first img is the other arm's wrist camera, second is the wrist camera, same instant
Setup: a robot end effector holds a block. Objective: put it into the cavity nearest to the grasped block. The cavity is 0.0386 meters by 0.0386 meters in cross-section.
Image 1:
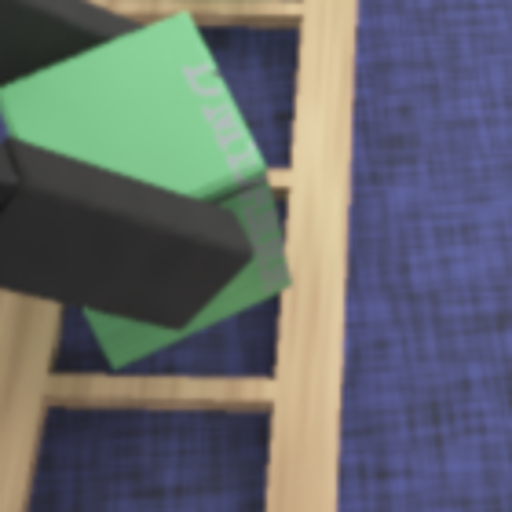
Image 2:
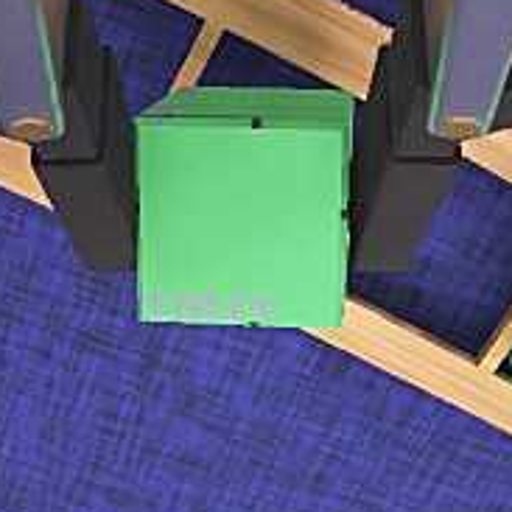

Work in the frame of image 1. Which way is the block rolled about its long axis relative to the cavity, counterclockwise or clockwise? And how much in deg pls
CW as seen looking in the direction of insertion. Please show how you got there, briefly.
Across its leading end, its midline runs from [89, 288] to [251, 214]
Matched to the cavity, that would run from [85, 251] to [258, 250]
So it's rolled about 27° counterclockwise
=> counterclockwise, 27°
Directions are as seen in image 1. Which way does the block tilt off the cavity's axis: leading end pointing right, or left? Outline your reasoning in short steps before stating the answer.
Leading end at [171, 250]
30 mm back along its center line: [139, 164]
If it were straight, that would be at [151, 148]
The difference has a component of 14.8 px left
At about 6.47 px/mm, that's 14.8 / 6.47 = 2.3 mm
Its tail end leans asin(2.3 / 30) = 4° that way, so its leading end points right
=> right
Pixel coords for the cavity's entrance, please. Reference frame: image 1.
[174, 275]
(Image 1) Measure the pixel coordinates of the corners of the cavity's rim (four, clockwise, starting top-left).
[83, 182], [290, 186], [276, 379], [46, 374]
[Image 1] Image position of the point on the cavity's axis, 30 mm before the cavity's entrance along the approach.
[155, 178]
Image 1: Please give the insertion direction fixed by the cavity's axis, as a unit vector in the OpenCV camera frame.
[0.00, 0.68, 0.73]
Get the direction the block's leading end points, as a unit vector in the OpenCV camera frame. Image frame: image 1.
[0.06, 0.61, 0.79]
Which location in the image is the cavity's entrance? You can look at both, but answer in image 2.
[267, 158]
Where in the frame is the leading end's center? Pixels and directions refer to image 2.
[266, 171]
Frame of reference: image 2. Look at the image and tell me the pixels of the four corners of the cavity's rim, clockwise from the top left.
[224, 28], [401, 120], [307, 279], [139, 197]
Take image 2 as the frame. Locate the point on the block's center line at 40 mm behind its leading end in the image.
[240, 223]
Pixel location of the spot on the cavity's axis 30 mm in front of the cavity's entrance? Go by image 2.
[262, 206]
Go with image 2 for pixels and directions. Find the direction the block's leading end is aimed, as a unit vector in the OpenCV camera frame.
[0.11, -0.42, 0.90]
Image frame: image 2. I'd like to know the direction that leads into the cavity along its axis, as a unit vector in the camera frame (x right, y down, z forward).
[0.05, -0.50, 0.86]
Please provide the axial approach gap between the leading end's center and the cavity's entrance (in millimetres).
8.2 mm
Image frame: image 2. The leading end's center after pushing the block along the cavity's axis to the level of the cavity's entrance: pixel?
[267, 159]
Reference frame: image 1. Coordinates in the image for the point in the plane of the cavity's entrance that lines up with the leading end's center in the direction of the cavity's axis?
[176, 275]
